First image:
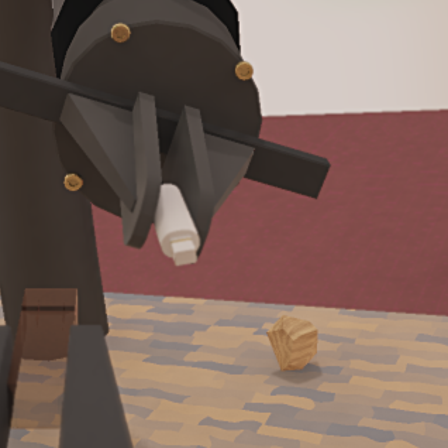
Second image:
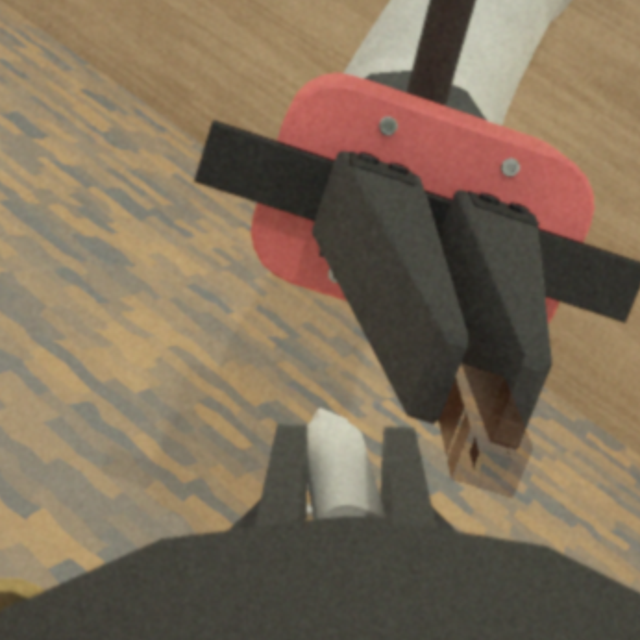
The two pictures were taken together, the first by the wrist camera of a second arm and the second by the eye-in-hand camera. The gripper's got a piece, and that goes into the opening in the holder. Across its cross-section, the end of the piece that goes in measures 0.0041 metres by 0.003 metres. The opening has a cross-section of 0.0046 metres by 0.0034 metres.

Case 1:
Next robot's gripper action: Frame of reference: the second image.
Swing the piece's rear end 6° left and 2° towards the camera, pivoting on its tip. Turn it 8° counterclockwise, as seen from its rear end. Shift the piece 20.0 mm right and 14.3 mm away from the camera. Then guide it straight in.
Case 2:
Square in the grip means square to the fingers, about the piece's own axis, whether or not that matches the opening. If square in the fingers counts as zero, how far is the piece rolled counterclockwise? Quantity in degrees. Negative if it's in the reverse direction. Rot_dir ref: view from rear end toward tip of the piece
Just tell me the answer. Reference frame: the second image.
-25
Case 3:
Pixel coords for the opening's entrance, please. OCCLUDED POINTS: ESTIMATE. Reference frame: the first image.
[51, 306]
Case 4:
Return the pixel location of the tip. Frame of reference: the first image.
[185, 257]
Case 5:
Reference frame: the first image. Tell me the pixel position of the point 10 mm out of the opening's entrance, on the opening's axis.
[55, 278]
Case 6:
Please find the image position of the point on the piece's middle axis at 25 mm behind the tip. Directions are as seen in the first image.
[164, 200]
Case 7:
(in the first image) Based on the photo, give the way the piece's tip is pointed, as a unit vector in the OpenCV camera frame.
[0.11, 0.33, -0.94]
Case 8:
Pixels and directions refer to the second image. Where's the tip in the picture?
[328, 423]
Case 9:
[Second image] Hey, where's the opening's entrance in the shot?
[492, 465]
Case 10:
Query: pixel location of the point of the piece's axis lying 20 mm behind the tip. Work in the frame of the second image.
[345, 501]
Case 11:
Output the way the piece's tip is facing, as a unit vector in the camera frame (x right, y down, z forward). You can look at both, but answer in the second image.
[-0.11, -0.27, 0.96]
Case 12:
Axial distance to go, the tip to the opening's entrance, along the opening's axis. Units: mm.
11.9 mm
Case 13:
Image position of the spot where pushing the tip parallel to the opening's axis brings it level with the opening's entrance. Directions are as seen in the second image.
[329, 388]
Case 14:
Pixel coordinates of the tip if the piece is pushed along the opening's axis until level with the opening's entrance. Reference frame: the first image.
[190, 289]
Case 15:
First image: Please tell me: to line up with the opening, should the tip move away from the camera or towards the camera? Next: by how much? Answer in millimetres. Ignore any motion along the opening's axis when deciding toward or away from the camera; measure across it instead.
away, 3.3 mm
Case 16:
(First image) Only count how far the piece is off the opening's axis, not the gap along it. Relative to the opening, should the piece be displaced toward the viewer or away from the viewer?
Away from the viewer
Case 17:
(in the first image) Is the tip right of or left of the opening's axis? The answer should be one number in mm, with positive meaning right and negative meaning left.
24.4
